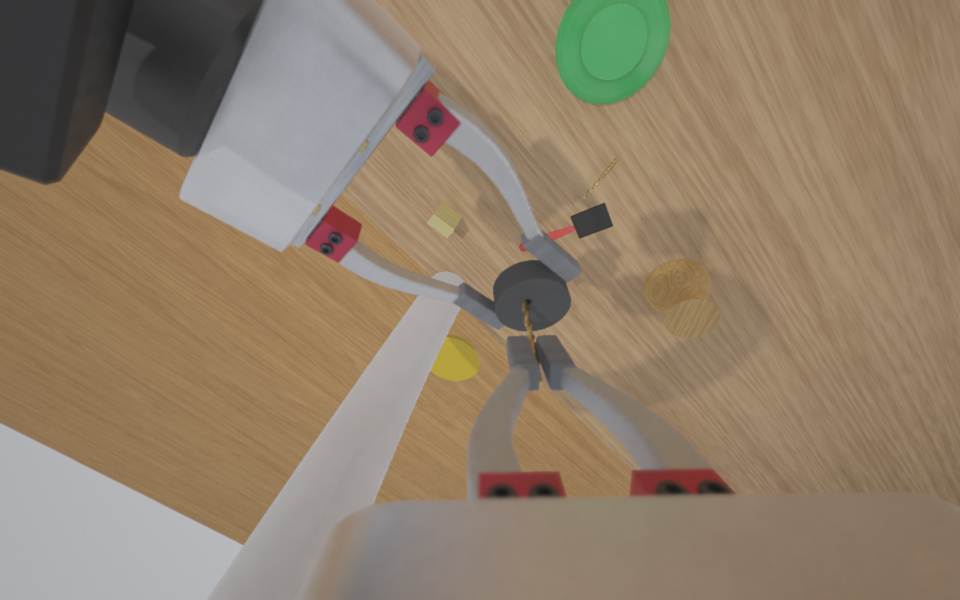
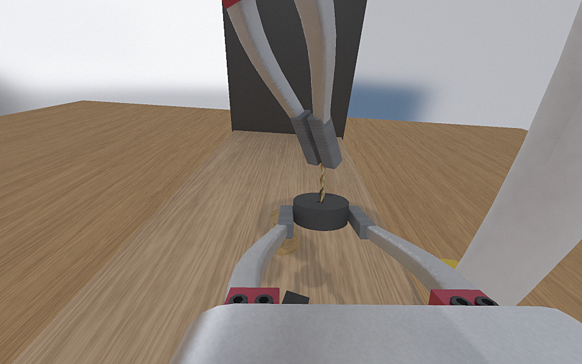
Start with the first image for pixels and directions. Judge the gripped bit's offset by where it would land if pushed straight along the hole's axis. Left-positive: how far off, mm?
1.4 mm
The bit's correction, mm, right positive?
1.4 mm
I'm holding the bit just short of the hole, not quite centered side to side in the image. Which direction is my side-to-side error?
Leftward.
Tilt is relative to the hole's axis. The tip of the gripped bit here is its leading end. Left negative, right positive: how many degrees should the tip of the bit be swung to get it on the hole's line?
-1.5°
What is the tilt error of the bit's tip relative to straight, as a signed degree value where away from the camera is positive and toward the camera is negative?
+2.8°
